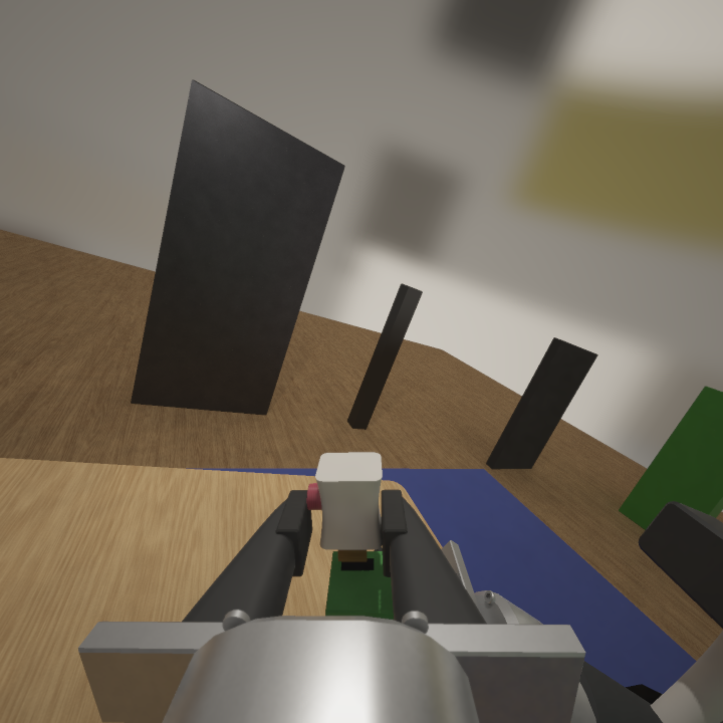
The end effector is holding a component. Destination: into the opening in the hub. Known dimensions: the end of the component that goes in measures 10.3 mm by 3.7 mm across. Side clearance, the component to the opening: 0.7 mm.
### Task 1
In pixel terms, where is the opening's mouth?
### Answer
x=357, y=564
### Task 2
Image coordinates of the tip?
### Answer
x=352, y=557
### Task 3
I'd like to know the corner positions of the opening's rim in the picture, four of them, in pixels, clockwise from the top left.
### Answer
x=341, y=558, x=373, y=558, x=374, y=570, x=340, y=570
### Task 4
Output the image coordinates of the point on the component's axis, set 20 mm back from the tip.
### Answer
x=351, y=511
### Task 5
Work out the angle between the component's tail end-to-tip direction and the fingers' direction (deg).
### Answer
90
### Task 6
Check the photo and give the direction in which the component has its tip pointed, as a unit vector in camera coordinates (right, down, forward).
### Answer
[0.02, 0.97, 0.26]
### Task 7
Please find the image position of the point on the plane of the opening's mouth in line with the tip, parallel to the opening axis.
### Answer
x=352, y=560
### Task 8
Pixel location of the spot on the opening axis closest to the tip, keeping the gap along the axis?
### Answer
x=357, y=561
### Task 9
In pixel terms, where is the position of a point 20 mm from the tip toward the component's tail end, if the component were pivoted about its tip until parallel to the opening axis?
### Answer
x=351, y=511
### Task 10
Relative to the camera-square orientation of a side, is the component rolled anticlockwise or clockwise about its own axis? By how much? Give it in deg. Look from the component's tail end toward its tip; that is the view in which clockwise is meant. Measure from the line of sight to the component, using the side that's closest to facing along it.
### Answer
4° clockwise
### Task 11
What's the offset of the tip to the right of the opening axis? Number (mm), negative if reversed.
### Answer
-1.7
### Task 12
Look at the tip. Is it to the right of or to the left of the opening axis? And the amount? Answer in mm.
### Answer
1.7 mm left
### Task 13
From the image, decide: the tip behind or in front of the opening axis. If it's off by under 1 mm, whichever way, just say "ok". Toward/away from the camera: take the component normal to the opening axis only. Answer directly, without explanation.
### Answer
behind
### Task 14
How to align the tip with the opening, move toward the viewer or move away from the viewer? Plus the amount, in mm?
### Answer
1.8 mm toward
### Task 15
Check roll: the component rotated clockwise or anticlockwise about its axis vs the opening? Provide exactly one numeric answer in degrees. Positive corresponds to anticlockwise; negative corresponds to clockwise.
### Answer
0
